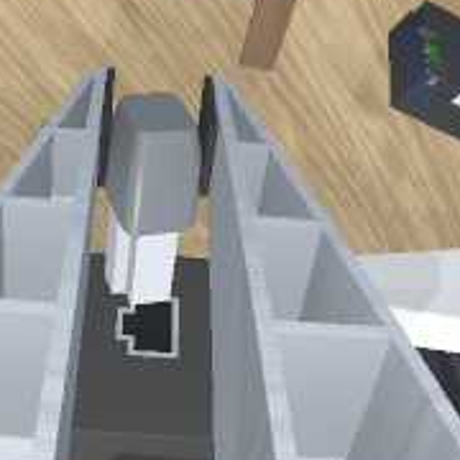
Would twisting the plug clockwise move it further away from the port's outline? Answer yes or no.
No

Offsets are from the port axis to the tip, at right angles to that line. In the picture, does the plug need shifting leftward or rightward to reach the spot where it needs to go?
It needs shifting rightward.

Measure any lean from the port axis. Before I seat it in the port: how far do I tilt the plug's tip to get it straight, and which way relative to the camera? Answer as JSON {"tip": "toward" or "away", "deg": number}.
{"tip": "away", "deg": 9}

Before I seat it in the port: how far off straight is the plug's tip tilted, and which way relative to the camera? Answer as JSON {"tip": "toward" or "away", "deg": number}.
{"tip": "toward", "deg": 9}

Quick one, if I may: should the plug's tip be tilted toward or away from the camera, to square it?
Away

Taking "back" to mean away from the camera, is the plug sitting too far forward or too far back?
too far forward

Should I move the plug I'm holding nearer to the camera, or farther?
I should move it farther.
